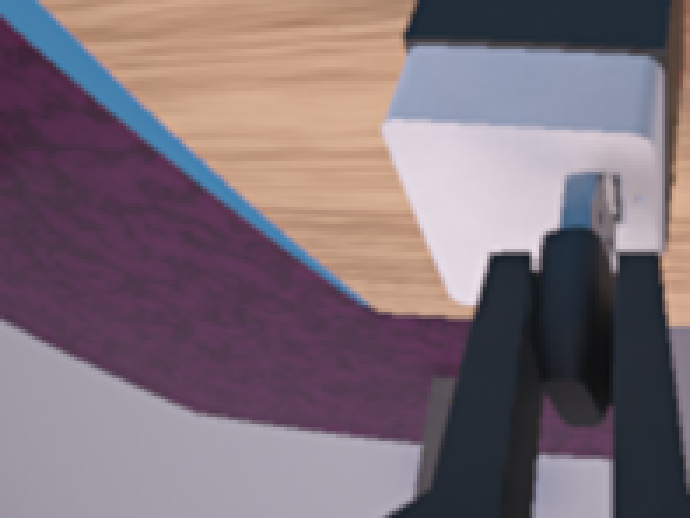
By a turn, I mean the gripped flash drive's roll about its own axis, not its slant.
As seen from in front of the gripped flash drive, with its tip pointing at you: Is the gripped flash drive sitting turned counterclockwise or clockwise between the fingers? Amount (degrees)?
11.1° clockwise
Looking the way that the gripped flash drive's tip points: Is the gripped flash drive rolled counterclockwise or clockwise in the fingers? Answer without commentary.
Counterclockwise
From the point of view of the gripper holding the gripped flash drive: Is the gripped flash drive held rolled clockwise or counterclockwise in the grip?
Counterclockwise
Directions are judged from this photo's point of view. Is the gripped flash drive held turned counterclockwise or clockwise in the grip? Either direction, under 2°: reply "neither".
Counterclockwise
